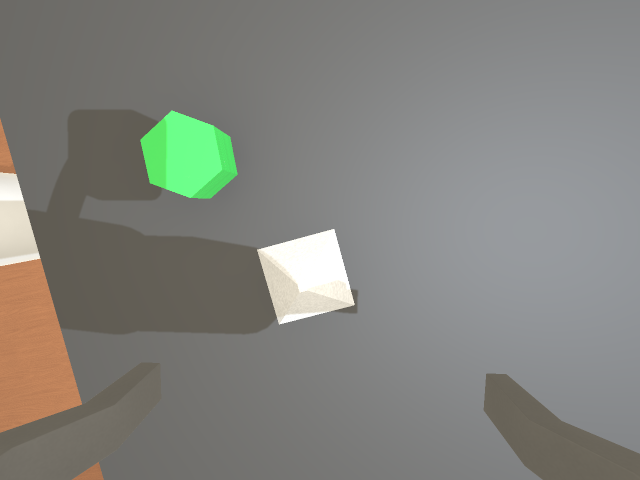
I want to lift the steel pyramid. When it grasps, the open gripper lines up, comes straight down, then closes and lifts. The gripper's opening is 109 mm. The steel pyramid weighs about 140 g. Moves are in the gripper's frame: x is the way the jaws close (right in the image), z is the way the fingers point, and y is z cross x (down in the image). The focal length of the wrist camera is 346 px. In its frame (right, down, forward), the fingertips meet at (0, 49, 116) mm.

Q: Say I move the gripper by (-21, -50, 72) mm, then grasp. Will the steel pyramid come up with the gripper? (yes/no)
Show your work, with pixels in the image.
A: Open fingertips: (186, 222) and (391, 226)
Their height above the table: 12 mm
Way in: clear.
Between the pads: nothing. They close 9 mm short of it.
Answer: no

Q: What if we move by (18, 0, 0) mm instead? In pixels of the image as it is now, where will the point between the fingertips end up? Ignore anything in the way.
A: (374, 388)

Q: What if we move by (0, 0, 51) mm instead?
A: (323, 331)
